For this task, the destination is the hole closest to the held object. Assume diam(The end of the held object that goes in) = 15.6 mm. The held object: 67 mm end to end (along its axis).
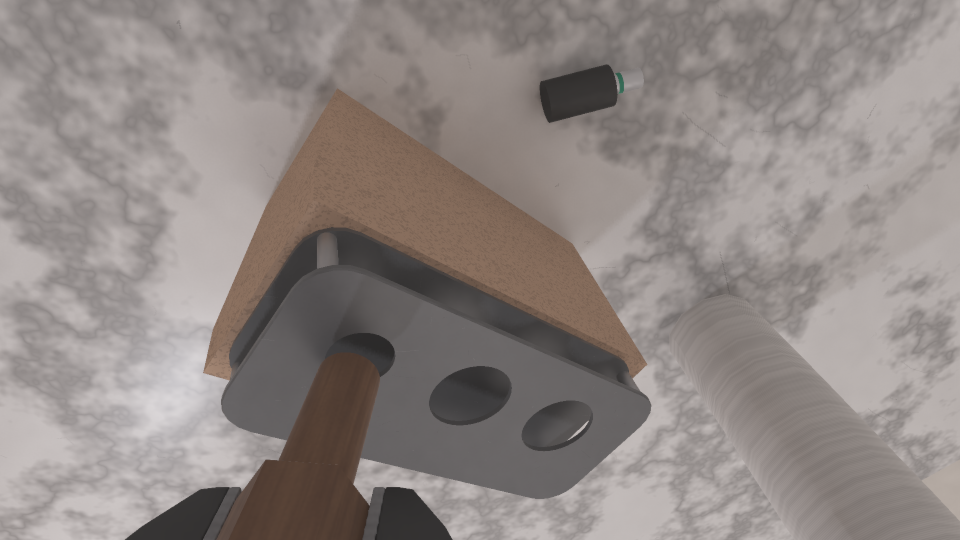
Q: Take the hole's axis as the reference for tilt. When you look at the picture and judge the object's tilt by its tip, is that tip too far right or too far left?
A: The tip is too far right.

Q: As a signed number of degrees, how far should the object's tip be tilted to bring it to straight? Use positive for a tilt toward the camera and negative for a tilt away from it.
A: +8°

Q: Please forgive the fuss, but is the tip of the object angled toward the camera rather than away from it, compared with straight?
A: No

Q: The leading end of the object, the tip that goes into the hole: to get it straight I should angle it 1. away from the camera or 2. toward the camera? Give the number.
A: 2

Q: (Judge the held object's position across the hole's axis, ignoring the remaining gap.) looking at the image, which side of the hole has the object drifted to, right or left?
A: left

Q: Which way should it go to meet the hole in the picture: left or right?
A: Right

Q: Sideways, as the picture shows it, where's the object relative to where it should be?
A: Too far left
